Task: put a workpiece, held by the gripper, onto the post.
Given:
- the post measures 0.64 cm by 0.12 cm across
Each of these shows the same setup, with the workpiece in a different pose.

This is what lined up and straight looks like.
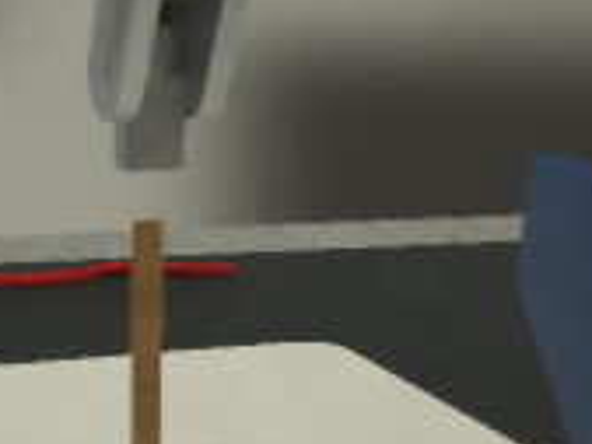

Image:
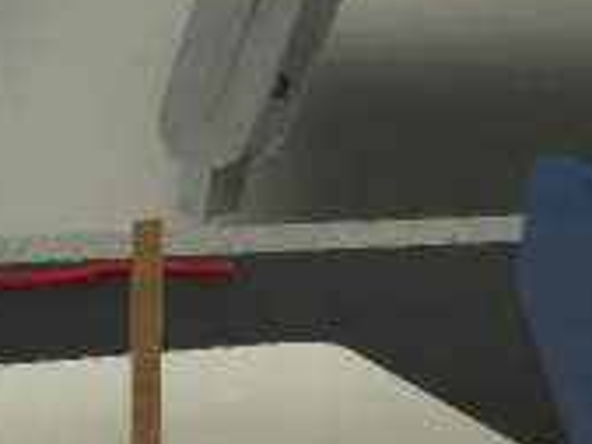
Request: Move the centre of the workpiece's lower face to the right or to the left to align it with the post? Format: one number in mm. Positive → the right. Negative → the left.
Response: -11.7

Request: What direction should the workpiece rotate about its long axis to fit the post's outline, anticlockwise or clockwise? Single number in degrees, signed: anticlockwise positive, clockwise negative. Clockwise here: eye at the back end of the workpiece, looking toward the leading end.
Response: -25

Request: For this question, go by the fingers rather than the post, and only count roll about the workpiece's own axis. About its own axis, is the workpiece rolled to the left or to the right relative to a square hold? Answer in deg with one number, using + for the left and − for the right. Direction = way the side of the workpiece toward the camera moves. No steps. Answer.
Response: 21

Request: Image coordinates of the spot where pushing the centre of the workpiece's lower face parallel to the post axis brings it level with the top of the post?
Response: [208, 217]

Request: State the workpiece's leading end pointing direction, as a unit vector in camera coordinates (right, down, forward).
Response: [-0.13, 0.89, 0.44]

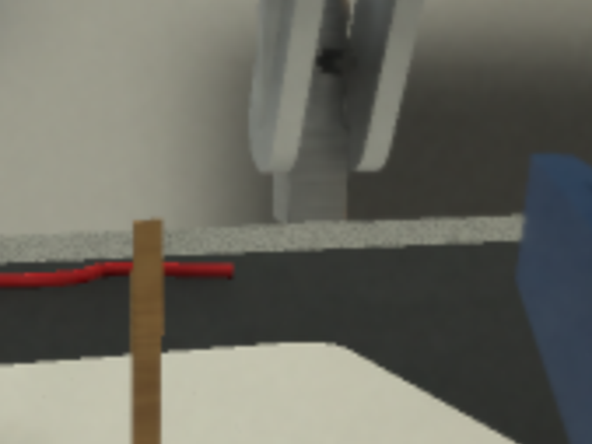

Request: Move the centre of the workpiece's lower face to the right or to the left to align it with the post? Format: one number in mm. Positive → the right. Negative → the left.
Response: -30.4

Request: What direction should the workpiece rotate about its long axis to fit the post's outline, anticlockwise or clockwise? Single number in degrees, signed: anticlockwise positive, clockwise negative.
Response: 3

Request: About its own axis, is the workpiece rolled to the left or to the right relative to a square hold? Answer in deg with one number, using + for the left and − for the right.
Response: -8

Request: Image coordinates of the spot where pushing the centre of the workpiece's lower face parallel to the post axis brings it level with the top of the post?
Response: [308, 233]

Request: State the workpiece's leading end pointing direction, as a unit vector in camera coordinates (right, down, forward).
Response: [-0.01, 0.97, 0.22]

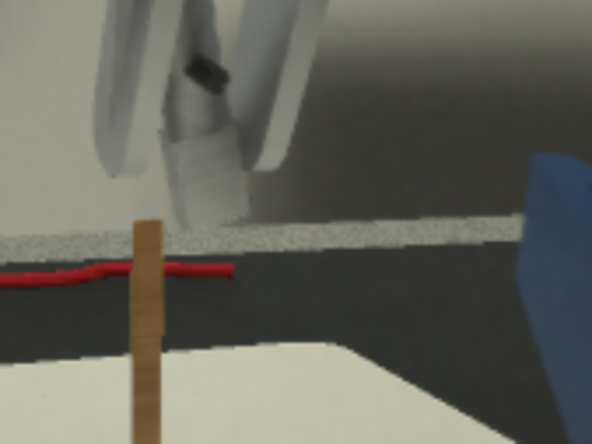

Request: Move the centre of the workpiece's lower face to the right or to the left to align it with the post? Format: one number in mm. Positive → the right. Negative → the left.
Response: -12.0

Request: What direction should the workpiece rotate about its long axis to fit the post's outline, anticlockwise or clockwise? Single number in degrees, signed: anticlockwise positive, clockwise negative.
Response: 1

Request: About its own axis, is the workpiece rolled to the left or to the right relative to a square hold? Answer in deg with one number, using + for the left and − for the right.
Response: -2

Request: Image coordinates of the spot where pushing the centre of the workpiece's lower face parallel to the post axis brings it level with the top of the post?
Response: [212, 249]

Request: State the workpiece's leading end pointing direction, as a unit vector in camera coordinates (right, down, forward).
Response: [0.18, 0.85, 0.49]

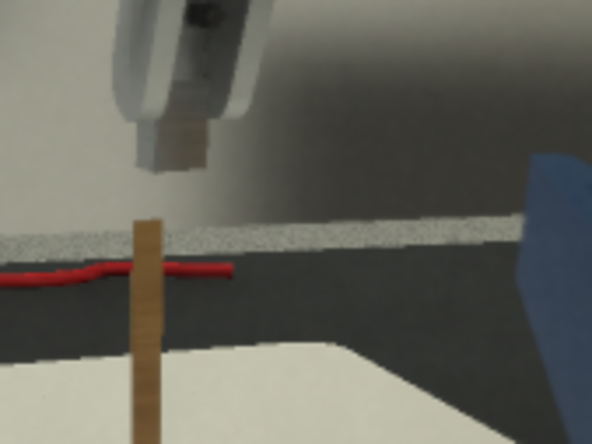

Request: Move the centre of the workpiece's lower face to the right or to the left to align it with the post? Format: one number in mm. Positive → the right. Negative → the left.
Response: -4.2

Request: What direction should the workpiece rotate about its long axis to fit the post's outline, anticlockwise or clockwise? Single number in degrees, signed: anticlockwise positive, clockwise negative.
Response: -10

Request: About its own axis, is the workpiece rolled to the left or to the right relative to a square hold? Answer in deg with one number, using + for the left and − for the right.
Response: -10

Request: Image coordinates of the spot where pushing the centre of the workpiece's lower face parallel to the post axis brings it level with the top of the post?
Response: [170, 222]

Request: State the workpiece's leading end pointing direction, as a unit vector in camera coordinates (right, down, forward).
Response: [-0.04, 0.97, 0.25]

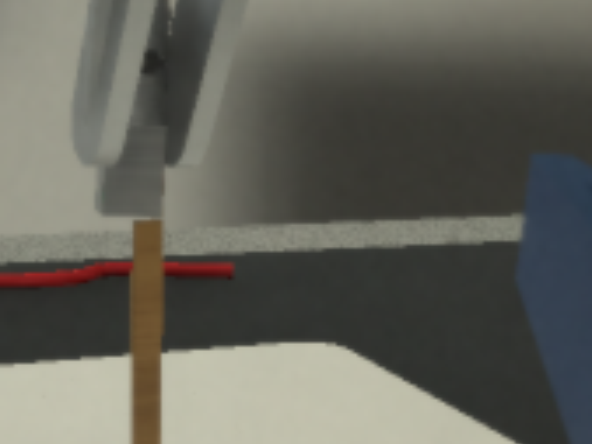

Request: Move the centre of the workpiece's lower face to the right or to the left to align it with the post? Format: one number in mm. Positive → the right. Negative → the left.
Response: 3.9

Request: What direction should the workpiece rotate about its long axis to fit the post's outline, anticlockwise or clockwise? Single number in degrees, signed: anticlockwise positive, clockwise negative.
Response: 8

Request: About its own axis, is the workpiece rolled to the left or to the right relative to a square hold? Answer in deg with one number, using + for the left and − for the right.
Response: 8

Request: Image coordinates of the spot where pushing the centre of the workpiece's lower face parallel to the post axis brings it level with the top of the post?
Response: [128, 221]

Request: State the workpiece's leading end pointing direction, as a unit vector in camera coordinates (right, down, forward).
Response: [-0.05, 0.98, 0.21]

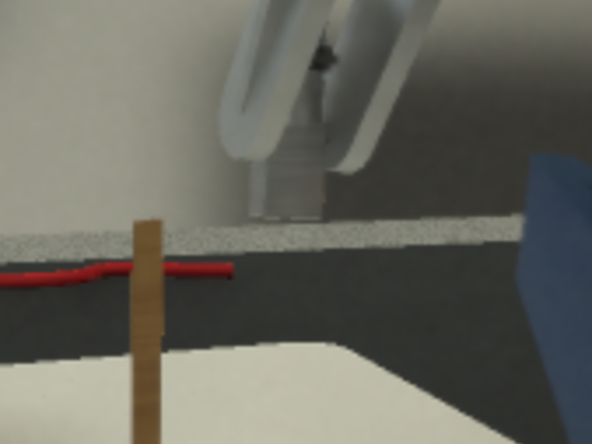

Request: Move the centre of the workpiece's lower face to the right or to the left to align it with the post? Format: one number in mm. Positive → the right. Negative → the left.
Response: -25.9

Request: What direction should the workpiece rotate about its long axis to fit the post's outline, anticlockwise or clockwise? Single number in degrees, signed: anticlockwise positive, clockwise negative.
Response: 0

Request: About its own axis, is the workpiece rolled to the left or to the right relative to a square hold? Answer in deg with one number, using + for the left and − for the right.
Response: 0

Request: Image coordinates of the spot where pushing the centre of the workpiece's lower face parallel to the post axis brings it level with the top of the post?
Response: [284, 232]

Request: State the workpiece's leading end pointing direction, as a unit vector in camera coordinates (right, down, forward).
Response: [-0.03, 0.98, 0.22]
